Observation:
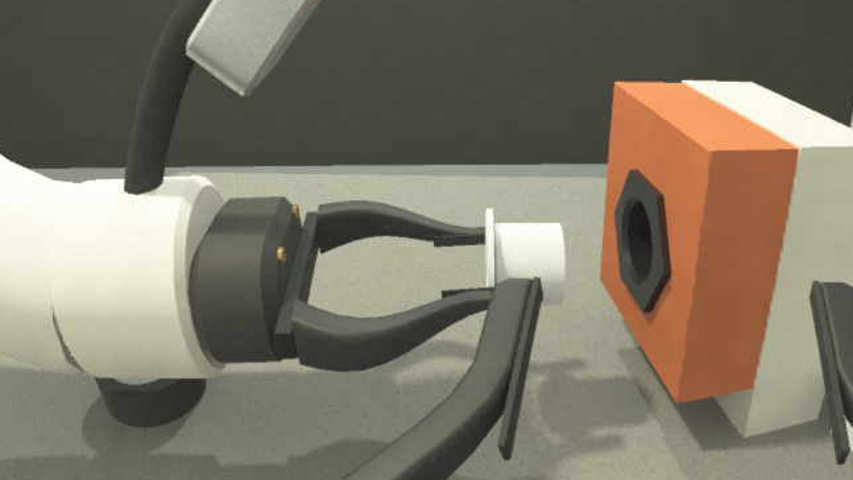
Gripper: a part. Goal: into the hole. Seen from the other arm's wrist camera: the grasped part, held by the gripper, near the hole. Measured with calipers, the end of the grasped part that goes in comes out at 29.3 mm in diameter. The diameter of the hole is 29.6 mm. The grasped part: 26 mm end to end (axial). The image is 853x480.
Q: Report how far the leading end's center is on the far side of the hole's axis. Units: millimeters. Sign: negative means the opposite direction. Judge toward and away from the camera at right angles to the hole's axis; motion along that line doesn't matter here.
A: -2.7

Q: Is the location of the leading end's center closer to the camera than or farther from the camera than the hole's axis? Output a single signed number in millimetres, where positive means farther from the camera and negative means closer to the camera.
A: -2.7

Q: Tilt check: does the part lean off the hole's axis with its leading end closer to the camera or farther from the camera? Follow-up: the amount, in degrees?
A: Closer, 6 degrees

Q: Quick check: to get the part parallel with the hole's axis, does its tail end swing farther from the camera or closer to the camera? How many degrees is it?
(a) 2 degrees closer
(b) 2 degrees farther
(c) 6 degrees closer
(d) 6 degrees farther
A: c

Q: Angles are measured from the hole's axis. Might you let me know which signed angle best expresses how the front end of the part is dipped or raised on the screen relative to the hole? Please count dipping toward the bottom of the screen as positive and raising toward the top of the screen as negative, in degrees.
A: +3°

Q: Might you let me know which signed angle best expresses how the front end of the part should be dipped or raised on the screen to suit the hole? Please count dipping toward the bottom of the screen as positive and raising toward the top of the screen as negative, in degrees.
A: -3°

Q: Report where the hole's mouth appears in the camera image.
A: x=635, y=240

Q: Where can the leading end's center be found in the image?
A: x=559, y=264

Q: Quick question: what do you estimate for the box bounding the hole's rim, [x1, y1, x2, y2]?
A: [623, 201, 650, 280]

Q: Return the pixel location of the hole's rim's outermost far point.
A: x=623, y=242

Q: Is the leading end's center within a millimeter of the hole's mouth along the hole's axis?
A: No

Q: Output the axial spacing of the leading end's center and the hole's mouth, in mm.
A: 30.5 mm

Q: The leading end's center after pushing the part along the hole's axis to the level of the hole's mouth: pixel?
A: x=639, y=257
